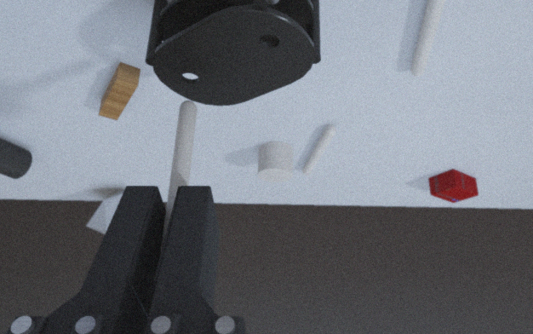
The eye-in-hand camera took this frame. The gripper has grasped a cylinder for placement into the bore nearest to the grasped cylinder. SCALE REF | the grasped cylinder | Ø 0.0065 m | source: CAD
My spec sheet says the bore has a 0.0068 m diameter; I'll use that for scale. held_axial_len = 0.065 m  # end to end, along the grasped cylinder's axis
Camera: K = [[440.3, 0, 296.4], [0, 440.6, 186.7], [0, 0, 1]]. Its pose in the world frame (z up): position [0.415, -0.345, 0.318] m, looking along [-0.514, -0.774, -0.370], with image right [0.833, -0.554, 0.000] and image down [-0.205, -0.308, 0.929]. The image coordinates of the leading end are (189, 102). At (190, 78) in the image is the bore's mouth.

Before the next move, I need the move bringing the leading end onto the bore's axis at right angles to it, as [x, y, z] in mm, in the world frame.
[0.9, 1.6, 0.0]
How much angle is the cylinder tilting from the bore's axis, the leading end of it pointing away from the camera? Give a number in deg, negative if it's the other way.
+2.5
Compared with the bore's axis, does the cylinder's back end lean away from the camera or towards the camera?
Towards
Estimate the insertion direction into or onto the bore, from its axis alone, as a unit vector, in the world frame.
[0.00, 0.00, -1.00]
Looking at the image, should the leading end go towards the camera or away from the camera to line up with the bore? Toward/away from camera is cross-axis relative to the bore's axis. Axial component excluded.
Towards
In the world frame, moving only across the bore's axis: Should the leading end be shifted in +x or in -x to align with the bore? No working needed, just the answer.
+x
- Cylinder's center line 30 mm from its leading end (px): (180, 173)
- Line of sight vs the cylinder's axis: 55.9°
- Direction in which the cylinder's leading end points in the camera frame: [0.00, -0.91, 0.41]
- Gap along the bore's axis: 9.3 mm
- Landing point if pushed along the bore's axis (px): (191, 81)
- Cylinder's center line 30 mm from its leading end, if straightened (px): (181, 175)
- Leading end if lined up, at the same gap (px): (187, 99)
